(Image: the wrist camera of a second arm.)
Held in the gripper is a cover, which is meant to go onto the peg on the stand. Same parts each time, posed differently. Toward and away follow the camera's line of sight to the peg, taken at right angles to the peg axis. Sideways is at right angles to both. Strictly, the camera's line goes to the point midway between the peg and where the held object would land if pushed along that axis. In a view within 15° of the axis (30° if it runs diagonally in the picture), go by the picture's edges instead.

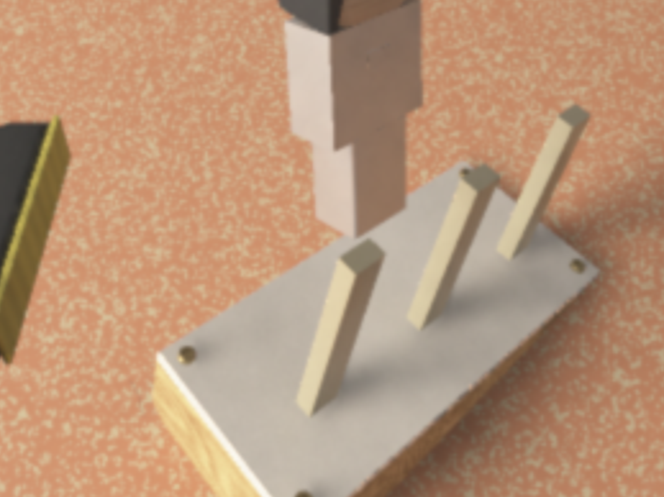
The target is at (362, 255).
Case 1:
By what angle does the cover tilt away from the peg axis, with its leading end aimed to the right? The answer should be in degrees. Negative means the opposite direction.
16

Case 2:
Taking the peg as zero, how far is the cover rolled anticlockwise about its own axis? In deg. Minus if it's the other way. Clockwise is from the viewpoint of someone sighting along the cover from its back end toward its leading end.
0

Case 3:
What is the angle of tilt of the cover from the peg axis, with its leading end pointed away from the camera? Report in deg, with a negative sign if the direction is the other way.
-11

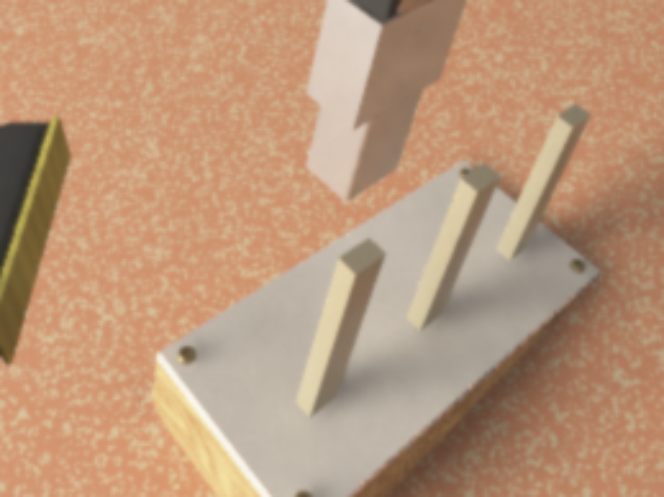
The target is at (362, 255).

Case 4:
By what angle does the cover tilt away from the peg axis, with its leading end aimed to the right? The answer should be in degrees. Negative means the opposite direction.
0

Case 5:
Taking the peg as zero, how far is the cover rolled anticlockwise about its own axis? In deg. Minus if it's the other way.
2

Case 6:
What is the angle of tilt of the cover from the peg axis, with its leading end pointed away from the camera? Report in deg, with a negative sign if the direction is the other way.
0

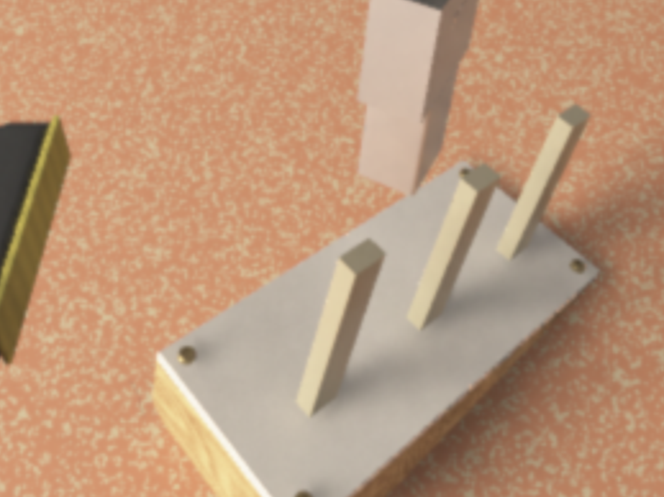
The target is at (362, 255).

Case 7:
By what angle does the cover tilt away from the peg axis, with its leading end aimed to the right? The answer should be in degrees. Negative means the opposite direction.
6

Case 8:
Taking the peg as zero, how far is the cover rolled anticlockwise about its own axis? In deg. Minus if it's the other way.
20

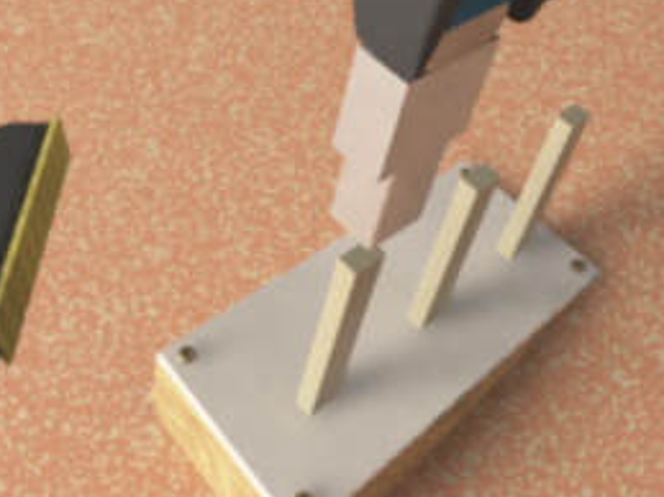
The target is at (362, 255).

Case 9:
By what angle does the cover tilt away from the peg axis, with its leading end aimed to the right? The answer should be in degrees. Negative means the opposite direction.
0

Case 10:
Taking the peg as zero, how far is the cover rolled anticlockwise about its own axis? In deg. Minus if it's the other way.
0

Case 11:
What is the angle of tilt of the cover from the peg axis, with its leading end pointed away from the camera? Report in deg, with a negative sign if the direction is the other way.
0

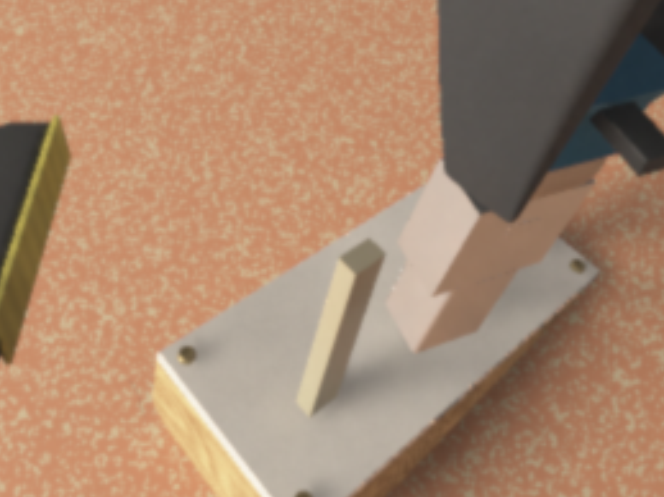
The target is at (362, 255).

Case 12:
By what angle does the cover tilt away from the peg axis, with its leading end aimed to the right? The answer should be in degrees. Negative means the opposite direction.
-5

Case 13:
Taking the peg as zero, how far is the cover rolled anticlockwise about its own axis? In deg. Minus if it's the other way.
-15

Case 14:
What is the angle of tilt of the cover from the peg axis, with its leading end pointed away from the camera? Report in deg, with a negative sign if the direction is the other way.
2

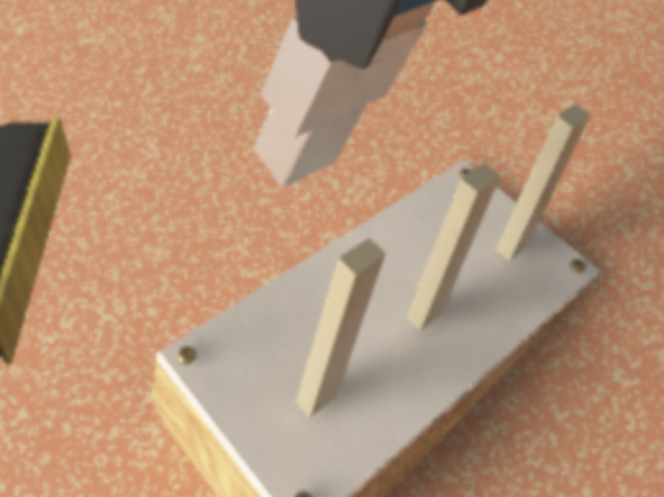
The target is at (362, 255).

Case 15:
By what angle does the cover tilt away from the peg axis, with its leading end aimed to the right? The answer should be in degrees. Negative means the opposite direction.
-9

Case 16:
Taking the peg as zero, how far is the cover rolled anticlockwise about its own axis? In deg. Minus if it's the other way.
-3

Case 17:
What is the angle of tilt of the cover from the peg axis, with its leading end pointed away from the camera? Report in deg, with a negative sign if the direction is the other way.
8

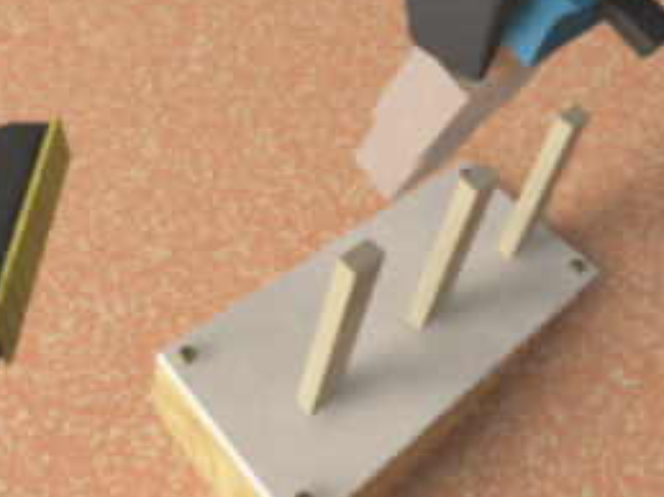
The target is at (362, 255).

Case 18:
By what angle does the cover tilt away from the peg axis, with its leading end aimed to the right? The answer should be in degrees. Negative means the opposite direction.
-11

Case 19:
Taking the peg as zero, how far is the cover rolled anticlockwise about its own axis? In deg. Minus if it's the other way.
-1

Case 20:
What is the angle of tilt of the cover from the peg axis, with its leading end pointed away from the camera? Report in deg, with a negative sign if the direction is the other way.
15

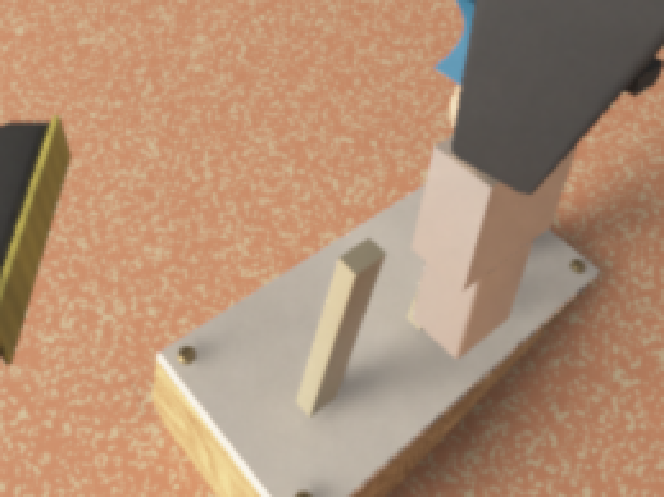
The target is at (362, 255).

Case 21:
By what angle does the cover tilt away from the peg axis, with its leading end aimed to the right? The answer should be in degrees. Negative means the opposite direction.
6

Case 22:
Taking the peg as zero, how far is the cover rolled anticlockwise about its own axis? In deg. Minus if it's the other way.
-1

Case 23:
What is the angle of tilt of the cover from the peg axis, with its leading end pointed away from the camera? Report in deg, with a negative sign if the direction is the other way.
-2
